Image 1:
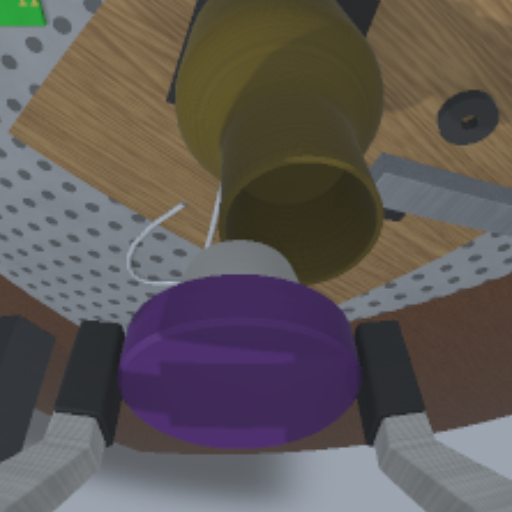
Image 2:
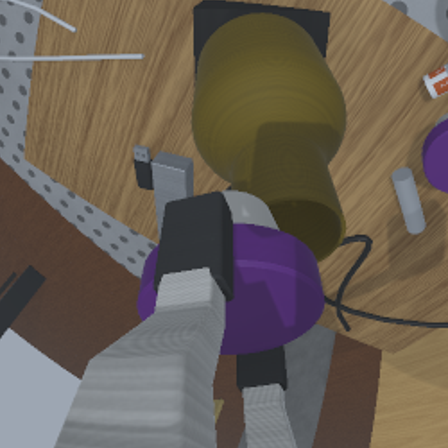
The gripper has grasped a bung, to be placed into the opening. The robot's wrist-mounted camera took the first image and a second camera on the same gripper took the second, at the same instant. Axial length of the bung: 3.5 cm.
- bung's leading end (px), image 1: (239, 280)
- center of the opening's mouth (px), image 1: (302, 227)
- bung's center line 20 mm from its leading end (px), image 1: (239, 343)
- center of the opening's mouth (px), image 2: (290, 237)
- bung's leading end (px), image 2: (229, 221)
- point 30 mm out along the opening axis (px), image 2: (302, 316)
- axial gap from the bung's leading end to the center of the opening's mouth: 0.2 mm
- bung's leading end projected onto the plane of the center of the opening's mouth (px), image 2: (229, 221)
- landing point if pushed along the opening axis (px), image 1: (239, 280)
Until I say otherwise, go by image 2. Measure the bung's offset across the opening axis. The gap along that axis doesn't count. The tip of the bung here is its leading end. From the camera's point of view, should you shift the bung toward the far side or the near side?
The far side
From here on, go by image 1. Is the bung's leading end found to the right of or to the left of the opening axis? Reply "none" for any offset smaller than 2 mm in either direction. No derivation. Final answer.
left
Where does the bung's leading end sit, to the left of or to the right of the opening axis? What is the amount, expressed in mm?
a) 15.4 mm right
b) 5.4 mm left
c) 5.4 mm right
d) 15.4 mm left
d
